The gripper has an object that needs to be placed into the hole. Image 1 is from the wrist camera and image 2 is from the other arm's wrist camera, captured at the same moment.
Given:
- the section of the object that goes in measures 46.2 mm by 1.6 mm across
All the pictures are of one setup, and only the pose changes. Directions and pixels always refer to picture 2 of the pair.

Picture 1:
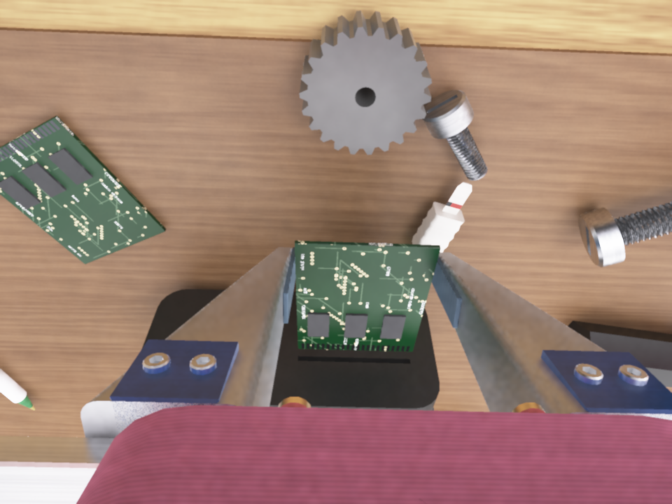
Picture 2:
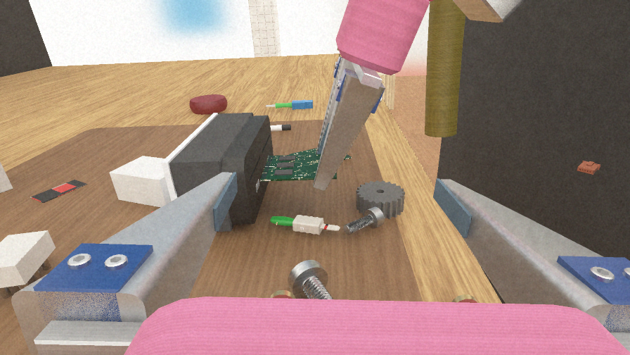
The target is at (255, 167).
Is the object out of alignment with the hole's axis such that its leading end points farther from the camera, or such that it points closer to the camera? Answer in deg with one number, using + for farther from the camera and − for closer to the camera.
0

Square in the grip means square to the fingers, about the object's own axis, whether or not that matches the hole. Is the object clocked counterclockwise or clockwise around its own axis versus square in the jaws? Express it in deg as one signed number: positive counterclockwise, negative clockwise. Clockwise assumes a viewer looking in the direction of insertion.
0

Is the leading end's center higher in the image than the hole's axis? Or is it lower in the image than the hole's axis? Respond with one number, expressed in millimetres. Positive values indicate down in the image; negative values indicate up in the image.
0.0

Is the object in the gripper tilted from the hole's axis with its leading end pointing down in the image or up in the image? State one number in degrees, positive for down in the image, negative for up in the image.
0

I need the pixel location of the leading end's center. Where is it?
(265, 167)

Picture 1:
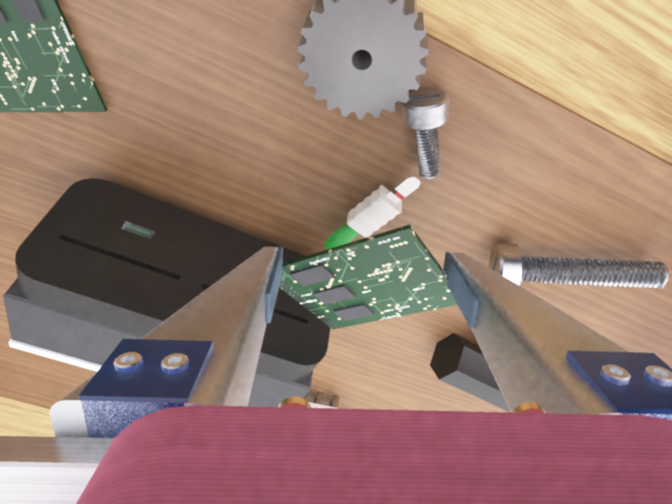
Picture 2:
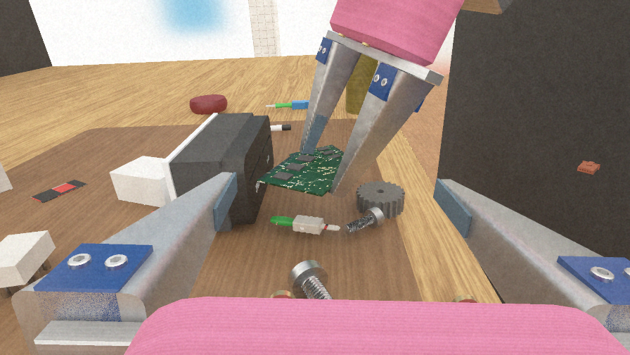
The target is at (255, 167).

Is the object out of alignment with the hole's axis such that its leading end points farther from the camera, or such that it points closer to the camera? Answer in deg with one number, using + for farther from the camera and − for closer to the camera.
33

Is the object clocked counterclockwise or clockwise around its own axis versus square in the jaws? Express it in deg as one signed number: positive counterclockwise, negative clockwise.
-9

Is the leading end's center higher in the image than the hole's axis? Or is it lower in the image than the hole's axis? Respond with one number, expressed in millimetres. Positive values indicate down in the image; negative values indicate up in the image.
-1.0

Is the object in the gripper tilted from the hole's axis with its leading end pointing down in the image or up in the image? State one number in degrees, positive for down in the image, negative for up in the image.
-9

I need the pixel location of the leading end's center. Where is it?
(277, 166)
